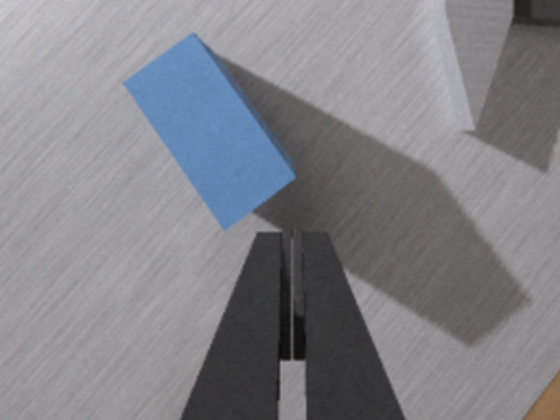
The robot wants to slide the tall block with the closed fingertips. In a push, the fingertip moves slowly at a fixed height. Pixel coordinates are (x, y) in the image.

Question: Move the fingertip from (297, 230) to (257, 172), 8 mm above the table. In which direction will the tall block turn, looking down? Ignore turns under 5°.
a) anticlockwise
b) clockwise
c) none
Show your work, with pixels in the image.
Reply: In the image, it goes mostly up.
The center of mass is at (219, 128). Projected to the push's height, it's at (226, 128).
The push's line passes through the center of mass.
Pushing up, through the center of mass, slides it with almost no turn.
Answer: c
